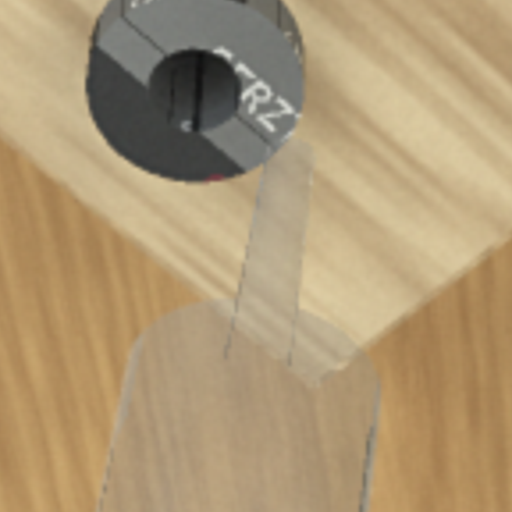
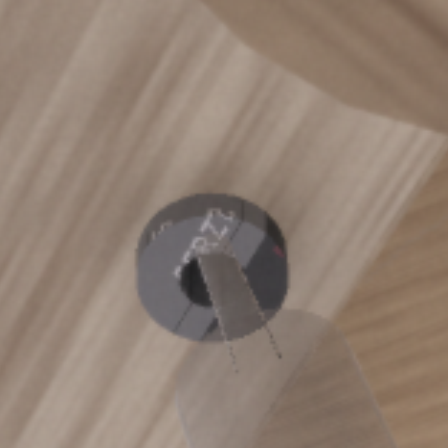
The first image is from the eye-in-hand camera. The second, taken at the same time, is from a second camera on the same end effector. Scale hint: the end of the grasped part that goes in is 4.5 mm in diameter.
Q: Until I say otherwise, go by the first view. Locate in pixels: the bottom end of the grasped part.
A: (290, 155)
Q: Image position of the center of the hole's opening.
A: (194, 90)
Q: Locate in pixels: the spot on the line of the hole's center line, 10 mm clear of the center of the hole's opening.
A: (189, 162)
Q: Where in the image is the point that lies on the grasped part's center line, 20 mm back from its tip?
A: (258, 353)
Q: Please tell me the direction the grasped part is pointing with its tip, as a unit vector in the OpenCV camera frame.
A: [0.12, -0.75, 0.65]
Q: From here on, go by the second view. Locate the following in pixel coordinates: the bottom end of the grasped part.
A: (212, 247)
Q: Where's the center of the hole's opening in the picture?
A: (213, 280)
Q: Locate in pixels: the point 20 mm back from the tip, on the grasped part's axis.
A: (258, 363)
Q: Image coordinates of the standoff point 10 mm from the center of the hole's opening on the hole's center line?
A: (214, 332)
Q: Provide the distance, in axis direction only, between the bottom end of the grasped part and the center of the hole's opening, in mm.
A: 5.5
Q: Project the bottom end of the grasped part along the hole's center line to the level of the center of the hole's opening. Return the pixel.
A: (211, 220)
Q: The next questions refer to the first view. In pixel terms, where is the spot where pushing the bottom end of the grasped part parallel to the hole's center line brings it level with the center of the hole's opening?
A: (290, 116)
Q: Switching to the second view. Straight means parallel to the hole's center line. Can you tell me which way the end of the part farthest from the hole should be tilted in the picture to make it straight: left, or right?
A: Left
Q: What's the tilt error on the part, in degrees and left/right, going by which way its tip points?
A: 11.8° left
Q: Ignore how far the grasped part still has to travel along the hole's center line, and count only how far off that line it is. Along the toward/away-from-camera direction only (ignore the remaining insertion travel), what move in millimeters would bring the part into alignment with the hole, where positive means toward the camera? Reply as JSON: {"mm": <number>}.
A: {"mm": -7.6}
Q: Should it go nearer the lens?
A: No
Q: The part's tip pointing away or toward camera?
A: toward
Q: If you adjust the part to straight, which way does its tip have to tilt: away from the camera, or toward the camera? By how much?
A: Away from the camera, 2.7 degrees
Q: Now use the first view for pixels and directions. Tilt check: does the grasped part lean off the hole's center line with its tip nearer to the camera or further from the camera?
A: Nearer
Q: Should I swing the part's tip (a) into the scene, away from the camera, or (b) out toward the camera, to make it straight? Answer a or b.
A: a
